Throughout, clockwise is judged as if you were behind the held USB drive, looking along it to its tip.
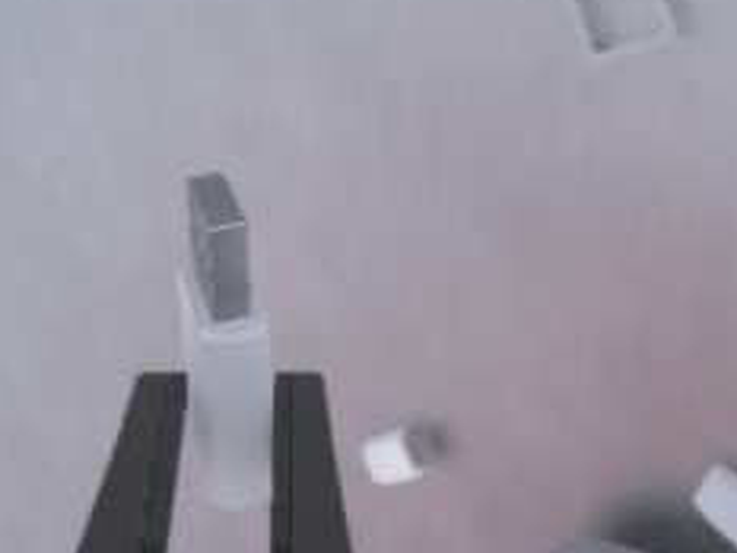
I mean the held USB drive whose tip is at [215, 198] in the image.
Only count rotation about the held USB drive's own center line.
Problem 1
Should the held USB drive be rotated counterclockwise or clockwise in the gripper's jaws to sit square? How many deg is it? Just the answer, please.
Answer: counterclockwise, 16 deg

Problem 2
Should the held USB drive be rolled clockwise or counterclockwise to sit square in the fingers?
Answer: counterclockwise
